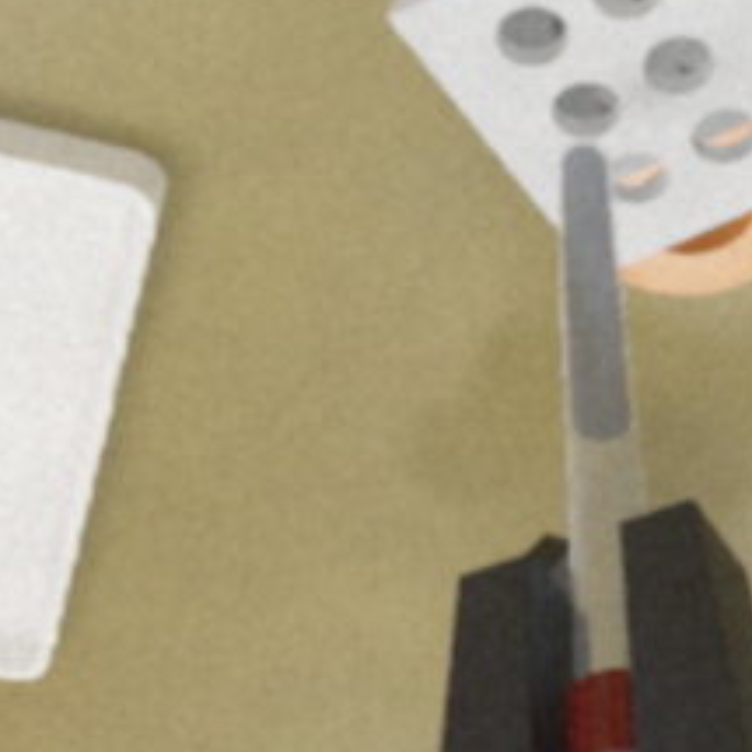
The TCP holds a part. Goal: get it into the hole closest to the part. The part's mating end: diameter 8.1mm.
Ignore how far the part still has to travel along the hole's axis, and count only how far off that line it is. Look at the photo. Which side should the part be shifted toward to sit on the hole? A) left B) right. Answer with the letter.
B
